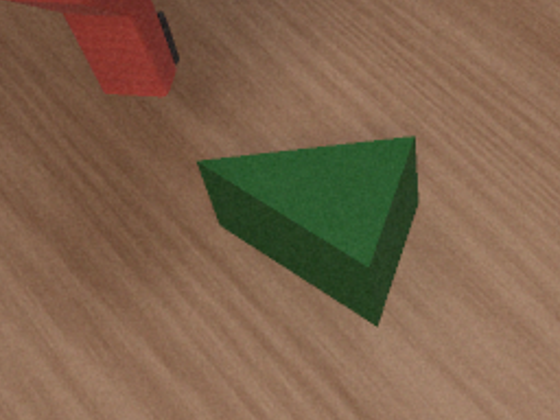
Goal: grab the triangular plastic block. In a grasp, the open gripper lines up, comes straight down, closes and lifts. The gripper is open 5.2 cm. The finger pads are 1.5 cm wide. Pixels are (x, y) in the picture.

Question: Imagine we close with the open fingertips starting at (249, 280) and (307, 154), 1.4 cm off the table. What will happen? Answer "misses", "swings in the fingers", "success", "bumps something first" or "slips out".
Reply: success
